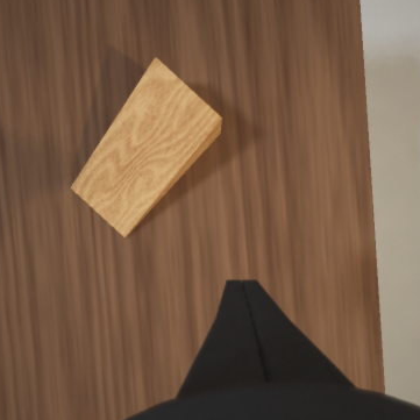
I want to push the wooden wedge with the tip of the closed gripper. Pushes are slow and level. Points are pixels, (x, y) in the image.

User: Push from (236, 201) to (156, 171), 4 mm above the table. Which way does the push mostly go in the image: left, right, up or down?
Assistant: left

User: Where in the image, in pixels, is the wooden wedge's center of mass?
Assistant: (155, 142)

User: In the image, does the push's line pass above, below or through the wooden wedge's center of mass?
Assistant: Below it

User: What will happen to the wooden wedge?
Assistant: It slides, and turns clockwise by about 25° (seen from above).
